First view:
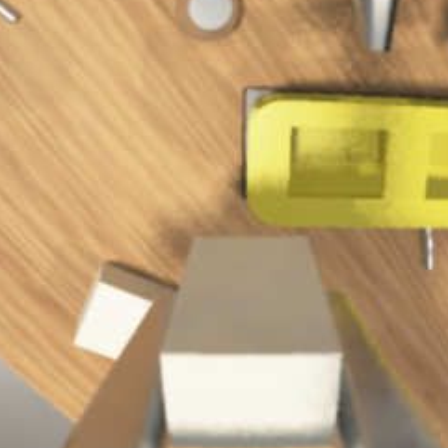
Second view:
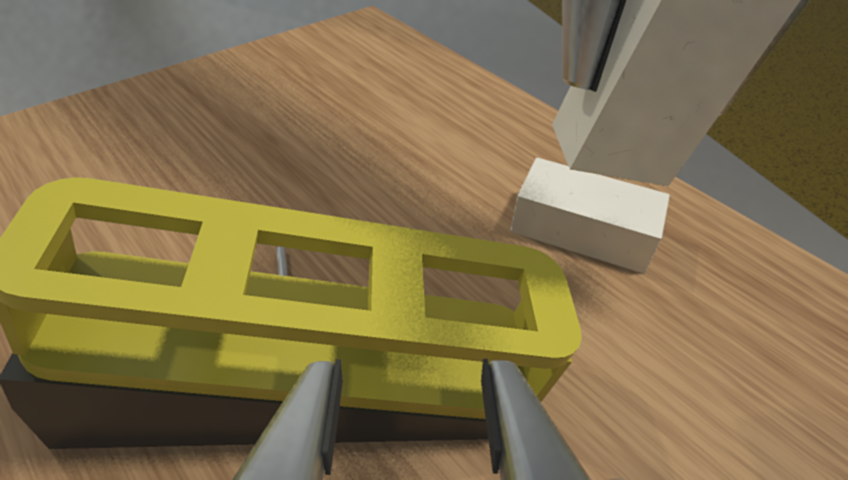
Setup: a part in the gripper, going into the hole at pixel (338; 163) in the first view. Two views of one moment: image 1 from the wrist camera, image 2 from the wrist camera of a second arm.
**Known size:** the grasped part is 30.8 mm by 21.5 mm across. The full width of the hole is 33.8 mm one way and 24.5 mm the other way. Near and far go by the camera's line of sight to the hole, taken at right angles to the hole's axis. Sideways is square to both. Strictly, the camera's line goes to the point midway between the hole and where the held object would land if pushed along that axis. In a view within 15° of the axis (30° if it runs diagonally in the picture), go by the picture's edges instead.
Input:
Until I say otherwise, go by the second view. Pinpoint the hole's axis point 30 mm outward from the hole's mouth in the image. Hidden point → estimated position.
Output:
(514, 219)
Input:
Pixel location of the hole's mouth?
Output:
(478, 291)
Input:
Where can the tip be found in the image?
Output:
(608, 155)
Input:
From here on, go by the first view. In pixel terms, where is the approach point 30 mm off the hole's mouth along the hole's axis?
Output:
(354, 184)
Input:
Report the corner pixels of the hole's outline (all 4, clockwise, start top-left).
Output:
(290, 126), (388, 129), (383, 199), (287, 197)
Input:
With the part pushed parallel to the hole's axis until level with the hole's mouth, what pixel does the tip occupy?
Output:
(250, 227)
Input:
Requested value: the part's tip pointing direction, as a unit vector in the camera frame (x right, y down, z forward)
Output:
[-0.02, -0.23, 0.97]
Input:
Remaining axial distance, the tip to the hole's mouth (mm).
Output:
39.9 mm
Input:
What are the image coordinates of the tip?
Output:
(250, 272)
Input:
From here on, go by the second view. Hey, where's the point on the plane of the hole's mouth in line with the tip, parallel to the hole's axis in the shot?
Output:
(553, 249)
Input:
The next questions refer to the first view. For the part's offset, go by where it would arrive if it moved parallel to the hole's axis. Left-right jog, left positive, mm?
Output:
-35.3 mm
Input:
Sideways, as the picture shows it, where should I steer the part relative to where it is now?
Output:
Further right
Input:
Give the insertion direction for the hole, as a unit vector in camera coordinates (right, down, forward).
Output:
[-0.02, -0.23, 0.97]
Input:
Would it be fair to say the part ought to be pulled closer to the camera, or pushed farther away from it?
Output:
pulled
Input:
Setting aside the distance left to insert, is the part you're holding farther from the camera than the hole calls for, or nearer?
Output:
Farther
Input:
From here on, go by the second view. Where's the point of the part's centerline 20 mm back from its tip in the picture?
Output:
(643, 96)
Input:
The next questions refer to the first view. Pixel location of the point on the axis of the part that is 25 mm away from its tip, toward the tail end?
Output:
(251, 313)
